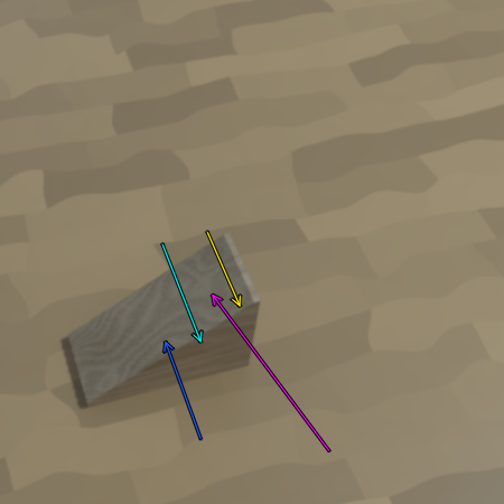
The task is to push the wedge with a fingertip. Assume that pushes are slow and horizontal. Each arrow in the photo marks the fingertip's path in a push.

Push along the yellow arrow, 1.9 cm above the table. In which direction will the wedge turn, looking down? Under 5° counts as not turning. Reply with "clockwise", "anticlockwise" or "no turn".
clockwise
